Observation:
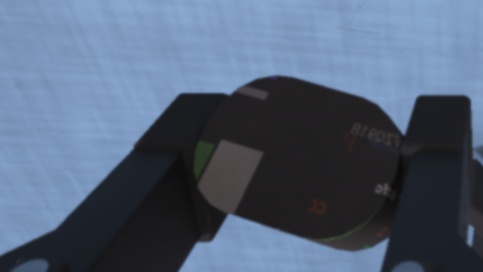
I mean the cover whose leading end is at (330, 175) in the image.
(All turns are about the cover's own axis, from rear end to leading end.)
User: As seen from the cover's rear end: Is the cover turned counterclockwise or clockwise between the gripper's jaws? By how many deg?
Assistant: clockwise, 15°
